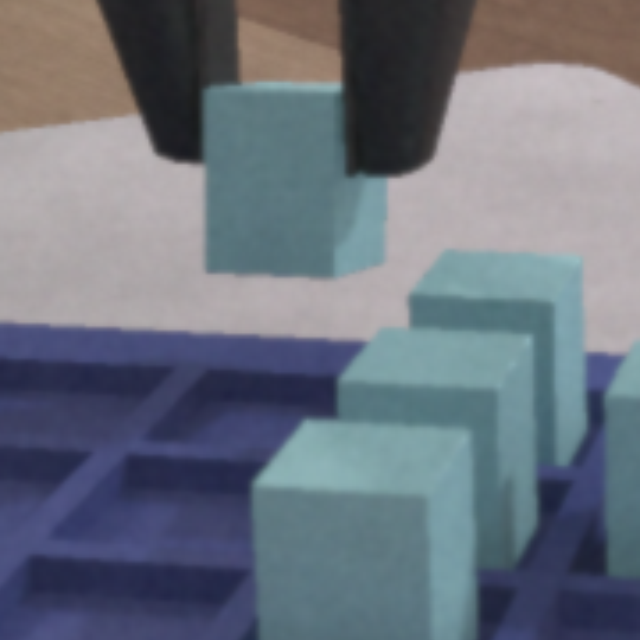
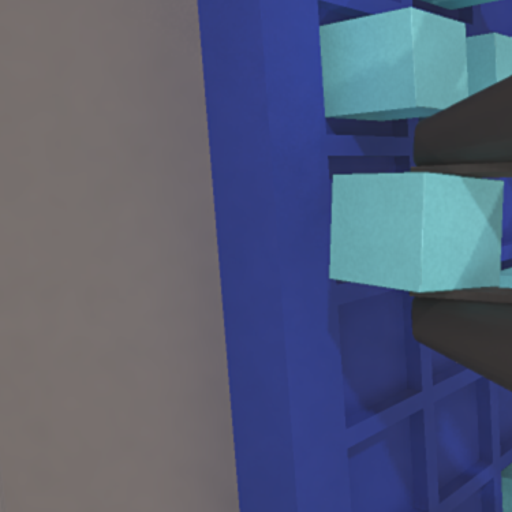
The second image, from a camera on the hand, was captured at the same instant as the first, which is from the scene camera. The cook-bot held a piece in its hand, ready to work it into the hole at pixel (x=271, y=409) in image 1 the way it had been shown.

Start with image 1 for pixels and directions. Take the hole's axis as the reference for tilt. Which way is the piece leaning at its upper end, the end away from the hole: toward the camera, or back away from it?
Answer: Back away from it
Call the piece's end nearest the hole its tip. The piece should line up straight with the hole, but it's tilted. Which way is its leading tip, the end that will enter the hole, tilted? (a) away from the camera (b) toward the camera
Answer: b
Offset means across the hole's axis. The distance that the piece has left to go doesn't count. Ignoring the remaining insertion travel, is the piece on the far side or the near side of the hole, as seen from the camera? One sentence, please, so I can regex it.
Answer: It is on the far side.
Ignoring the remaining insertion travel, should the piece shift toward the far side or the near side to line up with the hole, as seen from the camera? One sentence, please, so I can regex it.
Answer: It should shift toward the near side.
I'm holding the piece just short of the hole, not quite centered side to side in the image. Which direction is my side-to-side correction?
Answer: Leftward.
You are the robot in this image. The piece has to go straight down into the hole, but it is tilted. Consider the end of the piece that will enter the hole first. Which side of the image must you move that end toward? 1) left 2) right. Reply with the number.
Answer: 2
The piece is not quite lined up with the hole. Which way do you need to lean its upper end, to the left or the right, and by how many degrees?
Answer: To the left, 3°
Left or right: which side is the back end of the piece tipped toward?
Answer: Right
